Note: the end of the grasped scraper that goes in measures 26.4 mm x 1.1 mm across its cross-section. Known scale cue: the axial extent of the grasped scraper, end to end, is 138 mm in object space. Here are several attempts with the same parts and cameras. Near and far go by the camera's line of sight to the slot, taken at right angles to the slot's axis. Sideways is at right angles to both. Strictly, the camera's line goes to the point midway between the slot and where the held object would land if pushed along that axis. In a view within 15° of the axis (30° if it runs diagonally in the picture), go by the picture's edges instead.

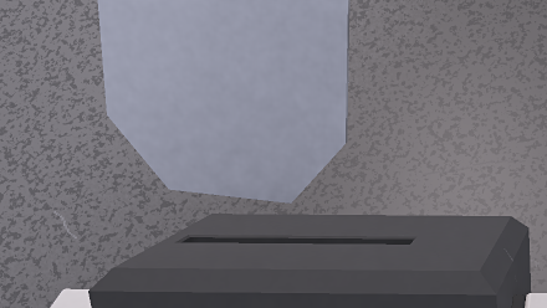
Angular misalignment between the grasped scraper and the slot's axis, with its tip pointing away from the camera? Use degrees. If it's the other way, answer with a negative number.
6
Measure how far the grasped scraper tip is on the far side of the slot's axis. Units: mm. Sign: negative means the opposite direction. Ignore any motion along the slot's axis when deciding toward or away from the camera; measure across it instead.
-3
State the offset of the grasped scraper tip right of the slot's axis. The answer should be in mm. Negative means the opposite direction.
-7
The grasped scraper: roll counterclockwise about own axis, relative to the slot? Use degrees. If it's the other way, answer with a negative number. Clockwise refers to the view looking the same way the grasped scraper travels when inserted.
5
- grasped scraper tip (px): (231, 195)
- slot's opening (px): (297, 239)
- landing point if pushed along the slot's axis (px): (238, 250)

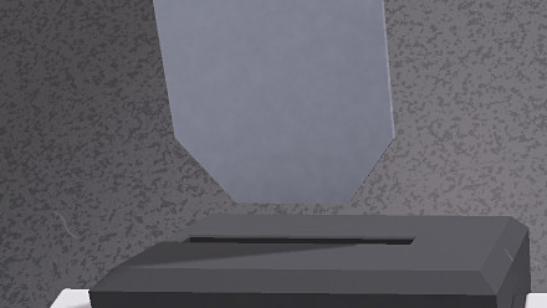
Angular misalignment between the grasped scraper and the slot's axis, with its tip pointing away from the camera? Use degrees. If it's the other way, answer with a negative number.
0
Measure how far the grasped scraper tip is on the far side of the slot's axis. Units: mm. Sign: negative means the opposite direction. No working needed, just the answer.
0
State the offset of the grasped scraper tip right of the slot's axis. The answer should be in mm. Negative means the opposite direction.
0
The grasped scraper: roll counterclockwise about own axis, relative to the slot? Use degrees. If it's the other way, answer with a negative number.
0
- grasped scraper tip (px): (293, 203)
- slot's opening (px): (297, 239)
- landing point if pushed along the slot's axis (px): (297, 239)

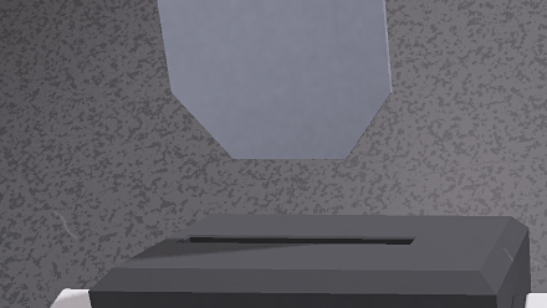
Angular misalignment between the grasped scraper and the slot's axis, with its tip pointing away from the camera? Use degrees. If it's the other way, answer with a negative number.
-1
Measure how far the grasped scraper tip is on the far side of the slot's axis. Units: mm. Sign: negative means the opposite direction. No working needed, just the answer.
2
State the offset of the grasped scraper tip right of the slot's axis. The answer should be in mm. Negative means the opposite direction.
0
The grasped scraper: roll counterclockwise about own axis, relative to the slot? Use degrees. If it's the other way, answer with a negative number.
1
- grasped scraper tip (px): (290, 158)
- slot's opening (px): (297, 239)
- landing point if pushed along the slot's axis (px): (299, 235)

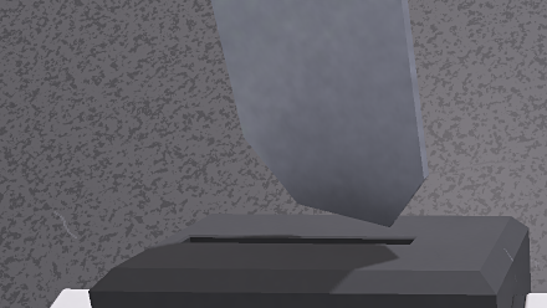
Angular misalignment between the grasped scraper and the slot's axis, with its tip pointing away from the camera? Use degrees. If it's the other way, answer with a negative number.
15
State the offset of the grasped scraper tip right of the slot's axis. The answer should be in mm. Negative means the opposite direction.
6
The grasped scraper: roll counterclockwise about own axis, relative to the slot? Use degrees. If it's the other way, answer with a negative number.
-23
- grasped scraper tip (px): (344, 214)
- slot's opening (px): (297, 239)
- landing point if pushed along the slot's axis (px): (346, 239)

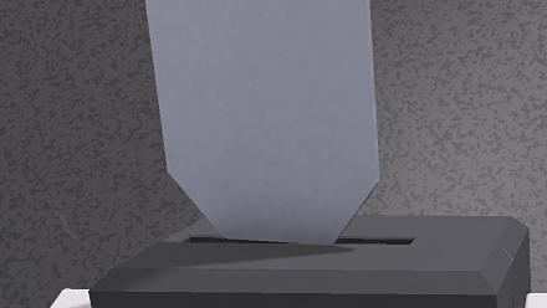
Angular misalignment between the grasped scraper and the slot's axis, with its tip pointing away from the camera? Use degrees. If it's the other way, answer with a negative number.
-1
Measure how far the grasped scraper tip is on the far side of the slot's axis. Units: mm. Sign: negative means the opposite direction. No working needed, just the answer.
-1
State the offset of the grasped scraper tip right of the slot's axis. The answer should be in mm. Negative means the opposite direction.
-2
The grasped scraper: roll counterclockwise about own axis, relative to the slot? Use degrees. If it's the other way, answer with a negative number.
-6
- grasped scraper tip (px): (279, 241)
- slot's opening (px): (297, 239)
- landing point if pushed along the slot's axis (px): (279, 243)

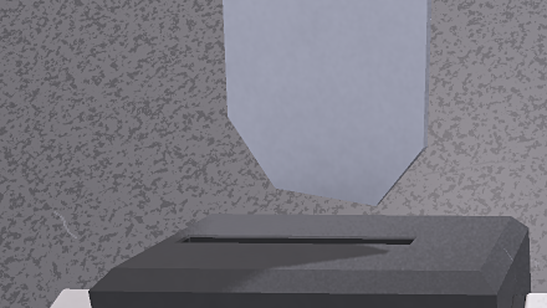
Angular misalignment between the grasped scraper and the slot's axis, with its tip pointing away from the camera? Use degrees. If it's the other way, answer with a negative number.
2
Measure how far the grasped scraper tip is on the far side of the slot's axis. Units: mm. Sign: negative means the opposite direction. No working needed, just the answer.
-1
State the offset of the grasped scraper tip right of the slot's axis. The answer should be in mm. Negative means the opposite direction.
4
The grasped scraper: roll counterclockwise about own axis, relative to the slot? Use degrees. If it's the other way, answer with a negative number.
-15
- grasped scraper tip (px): (326, 196)
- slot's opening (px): (297, 239)
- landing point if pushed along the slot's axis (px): (330, 239)

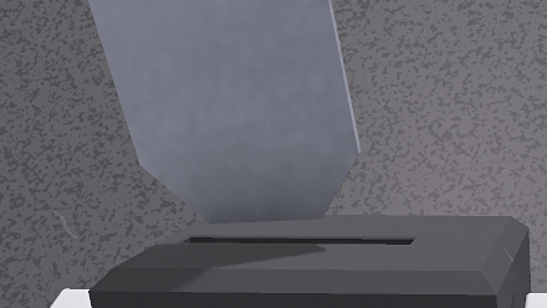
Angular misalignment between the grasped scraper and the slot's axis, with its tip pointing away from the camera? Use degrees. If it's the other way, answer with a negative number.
7
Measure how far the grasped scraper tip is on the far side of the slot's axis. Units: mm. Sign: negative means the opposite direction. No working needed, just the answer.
0
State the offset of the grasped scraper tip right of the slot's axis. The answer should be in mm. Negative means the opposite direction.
-3
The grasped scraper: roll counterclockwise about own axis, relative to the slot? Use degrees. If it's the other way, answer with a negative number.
0
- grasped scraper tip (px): (266, 220)
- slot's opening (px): (297, 239)
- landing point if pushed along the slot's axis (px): (269, 242)
